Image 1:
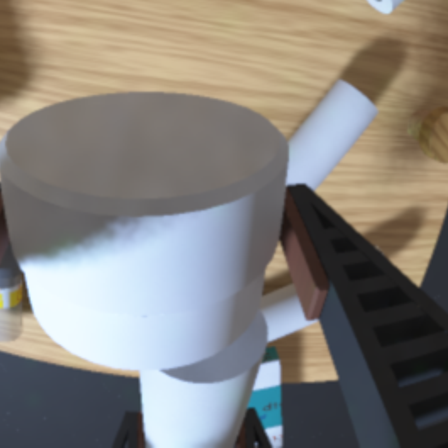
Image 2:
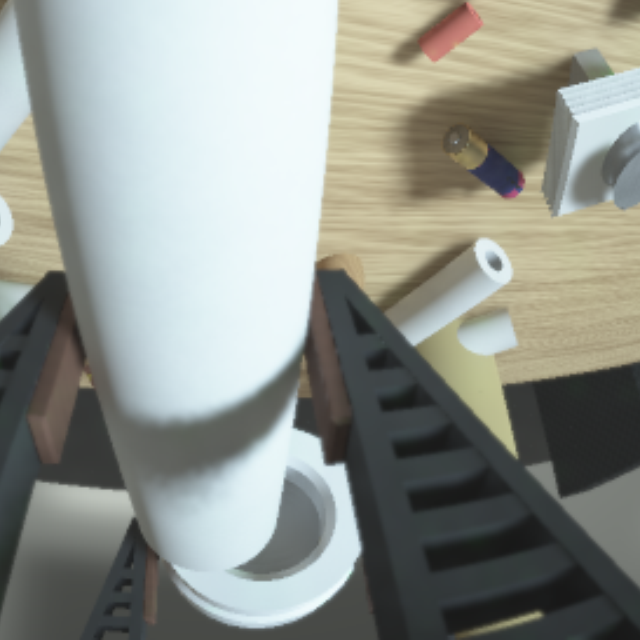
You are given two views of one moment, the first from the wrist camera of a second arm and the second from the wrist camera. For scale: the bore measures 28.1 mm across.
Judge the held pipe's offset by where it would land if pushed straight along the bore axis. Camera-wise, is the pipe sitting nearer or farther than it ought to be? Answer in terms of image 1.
nearer

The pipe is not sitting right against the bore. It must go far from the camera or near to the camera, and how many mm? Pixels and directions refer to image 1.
Far from the camera, by 1.8 mm.

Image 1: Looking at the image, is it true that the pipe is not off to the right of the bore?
No

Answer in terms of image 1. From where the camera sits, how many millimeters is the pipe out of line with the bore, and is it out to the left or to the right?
11.9 mm, to the right

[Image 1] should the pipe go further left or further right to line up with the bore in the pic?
further left

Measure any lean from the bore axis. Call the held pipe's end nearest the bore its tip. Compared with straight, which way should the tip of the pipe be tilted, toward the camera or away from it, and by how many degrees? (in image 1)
Away from the camera, 7°

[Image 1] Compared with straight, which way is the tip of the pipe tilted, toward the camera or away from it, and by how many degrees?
Toward the camera, 7°
